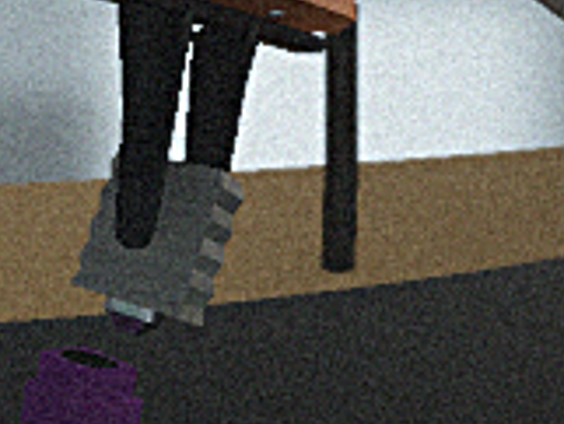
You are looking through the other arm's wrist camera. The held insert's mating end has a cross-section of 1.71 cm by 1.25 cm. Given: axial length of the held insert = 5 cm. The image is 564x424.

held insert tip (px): (126,332)
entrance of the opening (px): (88,359)
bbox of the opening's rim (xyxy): [58, 350, 119, 368]
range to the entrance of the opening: 24.4 cm
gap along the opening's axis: 6.4 mm
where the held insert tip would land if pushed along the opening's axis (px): (123,354)

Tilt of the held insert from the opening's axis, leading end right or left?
left

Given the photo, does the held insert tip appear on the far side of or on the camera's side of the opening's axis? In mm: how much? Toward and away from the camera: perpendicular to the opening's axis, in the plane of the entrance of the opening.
Unclear from this view: somewhere between 3.0 mm to the far side and 20.0 mm to the far side. A closer look or another angle would help.

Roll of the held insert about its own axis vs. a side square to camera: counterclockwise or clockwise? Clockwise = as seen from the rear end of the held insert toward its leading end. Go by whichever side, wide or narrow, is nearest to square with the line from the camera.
clockwise

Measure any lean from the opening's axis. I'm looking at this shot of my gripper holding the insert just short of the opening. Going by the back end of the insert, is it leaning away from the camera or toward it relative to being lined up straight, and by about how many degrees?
Away from the camera, 10.0°

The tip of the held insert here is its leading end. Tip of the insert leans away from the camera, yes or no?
No
